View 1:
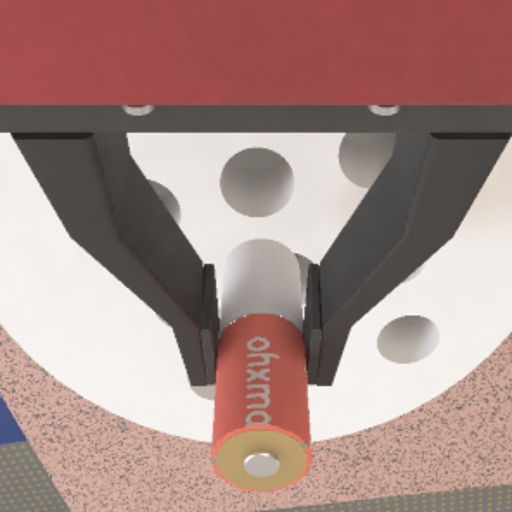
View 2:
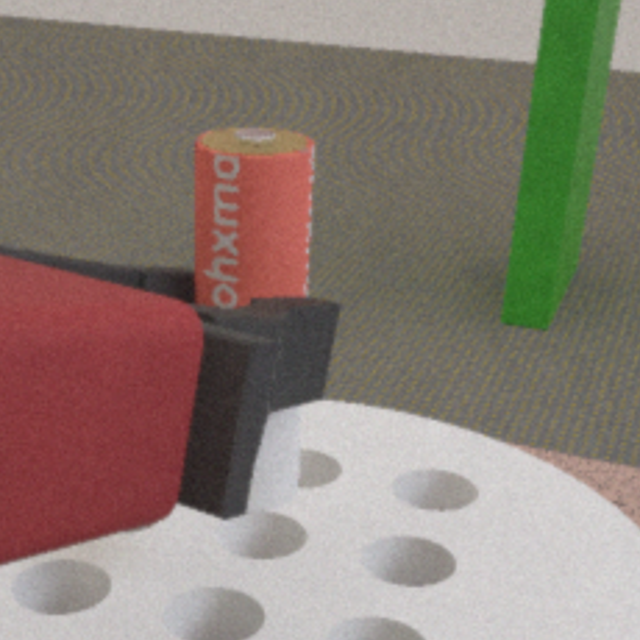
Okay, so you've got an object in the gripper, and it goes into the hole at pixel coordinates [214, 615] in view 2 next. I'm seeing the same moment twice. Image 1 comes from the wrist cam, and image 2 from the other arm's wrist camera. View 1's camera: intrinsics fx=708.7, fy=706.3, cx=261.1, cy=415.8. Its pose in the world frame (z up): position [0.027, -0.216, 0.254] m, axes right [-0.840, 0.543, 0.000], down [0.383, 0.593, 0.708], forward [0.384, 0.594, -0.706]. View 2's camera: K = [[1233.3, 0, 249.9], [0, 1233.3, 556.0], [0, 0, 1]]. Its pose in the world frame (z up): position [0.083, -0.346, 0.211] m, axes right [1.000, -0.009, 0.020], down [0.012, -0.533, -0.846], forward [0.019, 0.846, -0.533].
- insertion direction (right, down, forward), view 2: [-0.02, 0.85, 0.53]
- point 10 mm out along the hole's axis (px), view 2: (214, 575)
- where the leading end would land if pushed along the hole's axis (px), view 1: (261, 227)
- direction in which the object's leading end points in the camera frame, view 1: [0.00, -0.71, 0.71]
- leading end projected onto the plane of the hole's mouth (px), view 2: (245, 583)
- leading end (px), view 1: (261, 271)
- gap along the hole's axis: 23.5 mm
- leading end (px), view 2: (247, 488)
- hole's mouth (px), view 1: (257, 183)
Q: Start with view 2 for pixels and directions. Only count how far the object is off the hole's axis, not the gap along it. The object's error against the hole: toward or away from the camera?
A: Away
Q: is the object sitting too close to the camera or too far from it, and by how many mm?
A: too far from the camera, 12.4 mm
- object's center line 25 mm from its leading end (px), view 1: (261, 327)
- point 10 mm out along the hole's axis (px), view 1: (257, 200)
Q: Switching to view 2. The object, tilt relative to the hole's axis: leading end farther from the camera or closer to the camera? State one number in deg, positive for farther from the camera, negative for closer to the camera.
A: 0
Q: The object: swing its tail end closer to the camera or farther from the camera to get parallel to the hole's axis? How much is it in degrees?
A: 0 degrees
